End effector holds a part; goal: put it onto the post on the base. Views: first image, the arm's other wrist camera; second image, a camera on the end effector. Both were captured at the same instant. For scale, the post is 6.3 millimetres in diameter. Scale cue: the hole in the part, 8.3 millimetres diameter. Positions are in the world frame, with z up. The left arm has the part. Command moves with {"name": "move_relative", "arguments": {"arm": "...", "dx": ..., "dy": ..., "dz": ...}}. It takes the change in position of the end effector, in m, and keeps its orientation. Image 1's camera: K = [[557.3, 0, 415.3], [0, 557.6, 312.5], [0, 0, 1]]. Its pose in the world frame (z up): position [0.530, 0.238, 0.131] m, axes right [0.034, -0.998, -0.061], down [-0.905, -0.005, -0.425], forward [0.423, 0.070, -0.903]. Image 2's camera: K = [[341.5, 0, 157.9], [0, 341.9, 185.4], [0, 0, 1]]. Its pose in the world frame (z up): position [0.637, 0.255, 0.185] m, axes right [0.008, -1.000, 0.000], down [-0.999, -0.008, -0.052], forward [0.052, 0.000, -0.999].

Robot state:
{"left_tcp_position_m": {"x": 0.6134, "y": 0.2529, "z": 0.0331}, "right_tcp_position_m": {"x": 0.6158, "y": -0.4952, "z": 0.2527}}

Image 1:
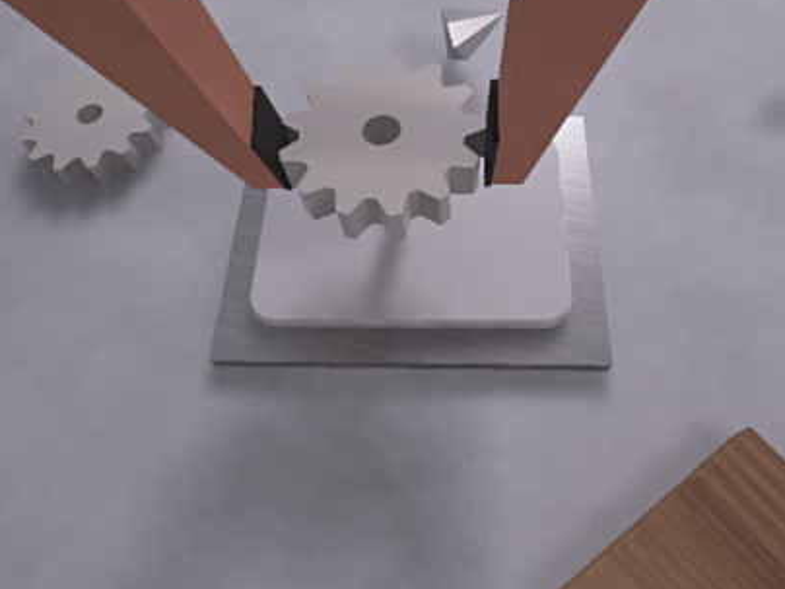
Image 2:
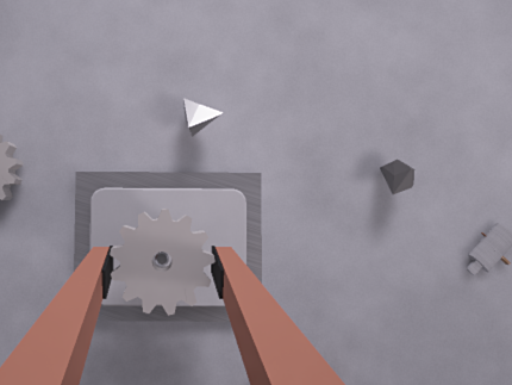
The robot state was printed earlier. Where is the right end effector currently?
{"x": 0.6158, "y": -0.4952, "z": 0.2527}

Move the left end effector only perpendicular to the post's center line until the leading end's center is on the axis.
{"name": "move_relative", "arguments": {"arm": "left", "dx": -0.0009, "dy": 0.0000, "dz": 0.0000}}
